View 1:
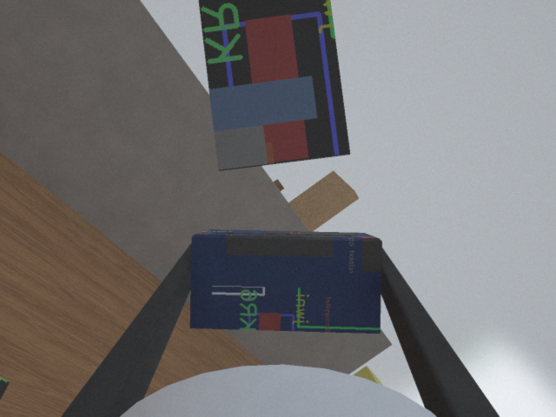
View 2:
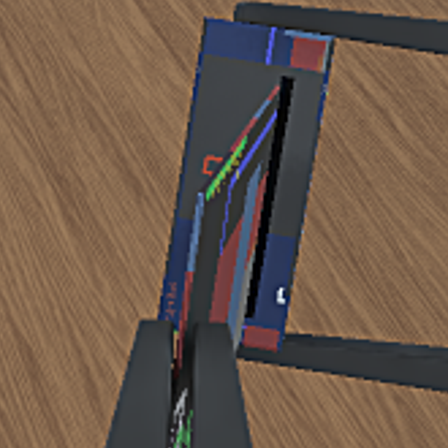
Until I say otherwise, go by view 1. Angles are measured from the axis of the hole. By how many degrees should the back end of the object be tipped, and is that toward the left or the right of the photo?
8°, toward the right.

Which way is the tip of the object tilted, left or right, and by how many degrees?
Right, 8 degrees

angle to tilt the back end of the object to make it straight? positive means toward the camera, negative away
+3°

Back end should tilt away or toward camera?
toward

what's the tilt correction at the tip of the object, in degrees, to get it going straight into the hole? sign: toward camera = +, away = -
-3°
